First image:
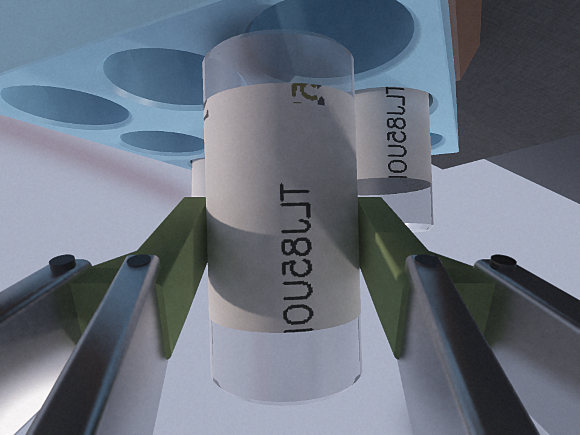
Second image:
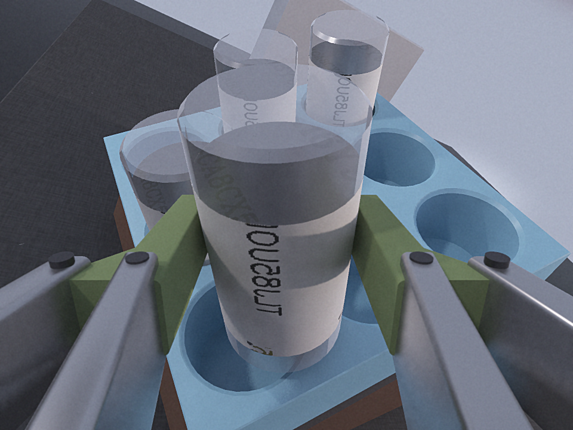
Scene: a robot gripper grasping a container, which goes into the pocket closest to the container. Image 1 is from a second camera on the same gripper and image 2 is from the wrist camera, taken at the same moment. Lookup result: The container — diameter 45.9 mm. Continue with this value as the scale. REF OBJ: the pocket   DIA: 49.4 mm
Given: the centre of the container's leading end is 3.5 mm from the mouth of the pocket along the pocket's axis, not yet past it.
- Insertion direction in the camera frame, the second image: [0.00, 0.66, 0.75]
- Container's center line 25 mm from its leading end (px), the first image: (280, 142)
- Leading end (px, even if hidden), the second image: (282, 318)
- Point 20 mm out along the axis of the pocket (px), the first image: (330, 111)
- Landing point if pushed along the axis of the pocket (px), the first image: (278, 50)
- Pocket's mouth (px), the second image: (244, 326)
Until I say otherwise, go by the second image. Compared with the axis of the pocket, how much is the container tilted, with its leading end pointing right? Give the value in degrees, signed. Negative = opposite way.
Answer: 1.0
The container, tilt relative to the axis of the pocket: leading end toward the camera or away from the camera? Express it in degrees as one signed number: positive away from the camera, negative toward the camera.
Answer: -5.7
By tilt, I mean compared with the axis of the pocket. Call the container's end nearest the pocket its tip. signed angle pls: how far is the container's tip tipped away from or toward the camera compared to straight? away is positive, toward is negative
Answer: -5.7°
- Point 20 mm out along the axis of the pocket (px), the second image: (240, 302)
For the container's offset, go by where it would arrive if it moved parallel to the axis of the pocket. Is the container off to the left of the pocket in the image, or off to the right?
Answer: It's off to the right.
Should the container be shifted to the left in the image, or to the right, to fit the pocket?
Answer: It should be shifted to the left.
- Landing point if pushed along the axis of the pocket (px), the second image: (282, 322)
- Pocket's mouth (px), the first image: (329, 48)
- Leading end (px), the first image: (278, 61)
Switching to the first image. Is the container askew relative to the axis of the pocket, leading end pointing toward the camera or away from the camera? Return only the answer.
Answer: Toward
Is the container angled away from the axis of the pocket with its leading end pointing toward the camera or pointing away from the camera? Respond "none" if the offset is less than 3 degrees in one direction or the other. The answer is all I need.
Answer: Toward
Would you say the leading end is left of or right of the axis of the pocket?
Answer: Left
